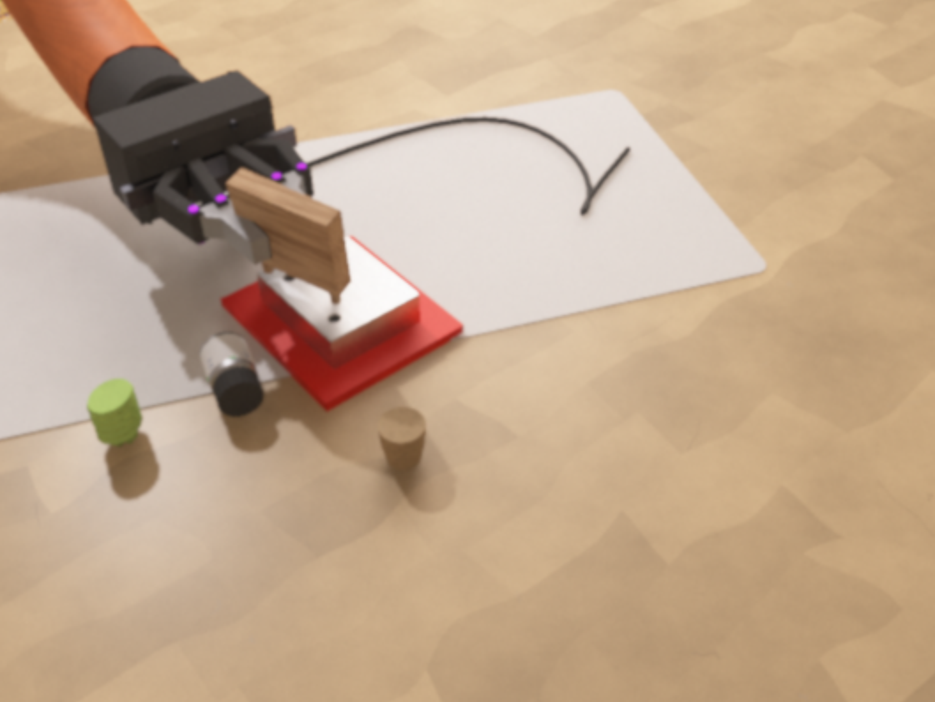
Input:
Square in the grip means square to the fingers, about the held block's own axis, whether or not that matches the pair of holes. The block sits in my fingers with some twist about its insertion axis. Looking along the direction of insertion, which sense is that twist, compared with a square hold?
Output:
Counterclockwise

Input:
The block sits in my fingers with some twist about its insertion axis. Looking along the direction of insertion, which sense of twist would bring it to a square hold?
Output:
Clockwise

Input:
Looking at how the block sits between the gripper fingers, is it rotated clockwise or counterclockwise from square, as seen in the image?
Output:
Counterclockwise

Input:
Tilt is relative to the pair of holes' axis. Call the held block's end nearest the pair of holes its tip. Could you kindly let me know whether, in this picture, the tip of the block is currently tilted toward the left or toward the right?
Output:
The tip is tilted toward the right.

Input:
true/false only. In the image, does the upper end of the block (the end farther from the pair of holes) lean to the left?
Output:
true

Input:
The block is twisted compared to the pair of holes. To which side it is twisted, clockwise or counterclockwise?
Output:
Counterclockwise

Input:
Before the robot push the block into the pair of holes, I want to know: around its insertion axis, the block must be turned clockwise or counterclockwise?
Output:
Clockwise

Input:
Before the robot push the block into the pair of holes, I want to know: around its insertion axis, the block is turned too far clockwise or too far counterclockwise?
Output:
Too far counterclockwise

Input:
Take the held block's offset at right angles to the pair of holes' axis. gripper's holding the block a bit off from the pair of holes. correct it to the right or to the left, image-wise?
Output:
to the right

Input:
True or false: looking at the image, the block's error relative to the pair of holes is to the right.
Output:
False

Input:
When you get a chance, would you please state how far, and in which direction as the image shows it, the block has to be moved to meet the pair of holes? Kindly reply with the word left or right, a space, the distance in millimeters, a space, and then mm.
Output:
right 3.8 mm

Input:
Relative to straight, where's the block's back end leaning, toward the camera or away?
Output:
It's leaning toward the camera.

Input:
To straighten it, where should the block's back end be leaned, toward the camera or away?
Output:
It should be leaned away from the camera.

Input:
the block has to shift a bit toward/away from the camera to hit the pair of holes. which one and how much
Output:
toward, 6.6 mm

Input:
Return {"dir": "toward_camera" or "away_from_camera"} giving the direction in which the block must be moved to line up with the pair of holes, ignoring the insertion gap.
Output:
{"dir": "toward_camera"}
